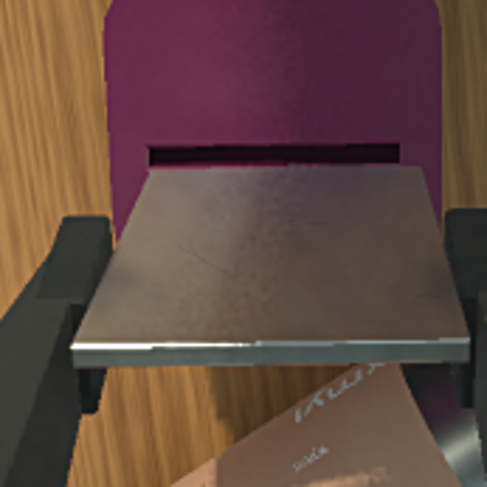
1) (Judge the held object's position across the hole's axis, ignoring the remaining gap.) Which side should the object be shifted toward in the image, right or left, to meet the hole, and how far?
Left, 2.3 mm
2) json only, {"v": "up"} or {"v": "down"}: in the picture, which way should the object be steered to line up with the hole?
{"v": "down"}
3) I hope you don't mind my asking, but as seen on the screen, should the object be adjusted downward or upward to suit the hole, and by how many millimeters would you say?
Downward, 2.2 mm
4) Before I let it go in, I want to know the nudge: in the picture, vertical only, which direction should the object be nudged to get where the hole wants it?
Down
